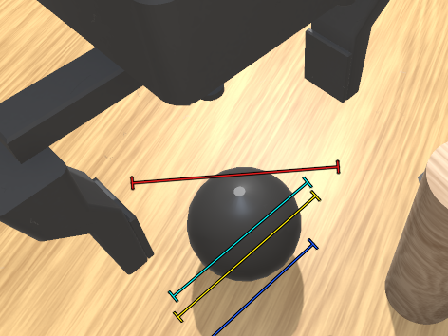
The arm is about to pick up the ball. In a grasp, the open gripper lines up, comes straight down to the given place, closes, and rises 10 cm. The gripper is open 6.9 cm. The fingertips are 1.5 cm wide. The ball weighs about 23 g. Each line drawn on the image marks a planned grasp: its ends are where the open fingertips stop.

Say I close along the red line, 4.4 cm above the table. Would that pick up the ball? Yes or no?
No
